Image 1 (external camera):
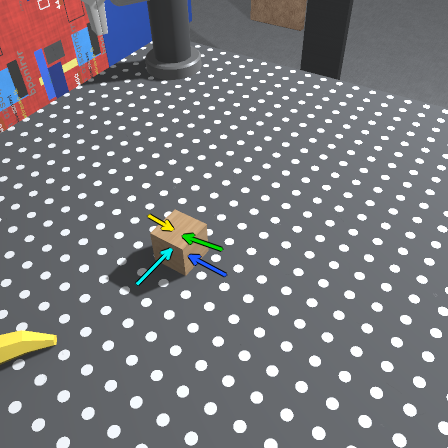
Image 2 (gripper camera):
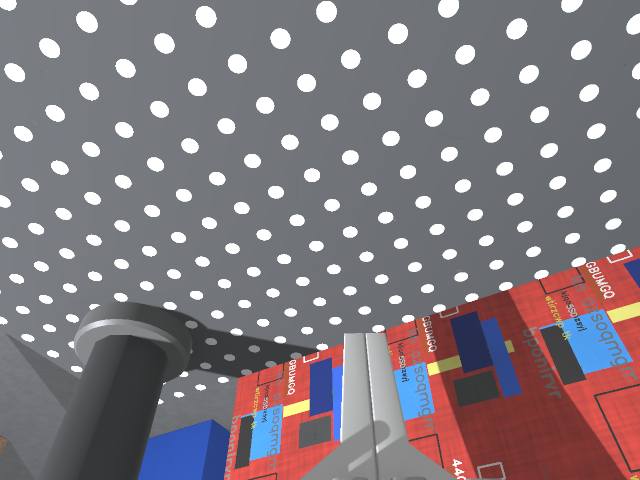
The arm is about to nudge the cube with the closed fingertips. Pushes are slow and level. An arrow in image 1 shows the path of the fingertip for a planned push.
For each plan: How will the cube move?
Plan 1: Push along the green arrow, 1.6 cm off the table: It slides, and turns counterclockwise by about 45° (seen from above).
